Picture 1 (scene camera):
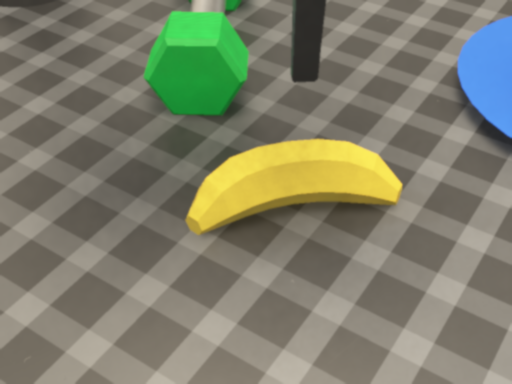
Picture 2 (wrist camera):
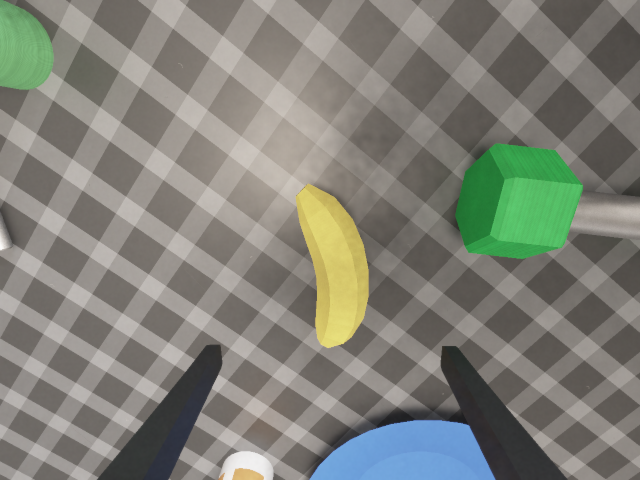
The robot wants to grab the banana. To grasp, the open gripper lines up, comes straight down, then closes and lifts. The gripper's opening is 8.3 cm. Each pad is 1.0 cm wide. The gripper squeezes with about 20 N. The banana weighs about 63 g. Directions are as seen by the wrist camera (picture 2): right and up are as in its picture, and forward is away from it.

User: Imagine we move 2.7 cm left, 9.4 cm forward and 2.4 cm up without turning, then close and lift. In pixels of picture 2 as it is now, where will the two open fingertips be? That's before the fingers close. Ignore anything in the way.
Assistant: (223, 269) and (348, 269)

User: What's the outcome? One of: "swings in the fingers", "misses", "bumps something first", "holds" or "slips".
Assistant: bumps something first

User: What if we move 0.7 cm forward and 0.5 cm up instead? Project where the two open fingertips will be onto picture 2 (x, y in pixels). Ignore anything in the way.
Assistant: (226, 336) and (435, 337)

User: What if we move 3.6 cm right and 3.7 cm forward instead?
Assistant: (317, 328) and (487, 328)
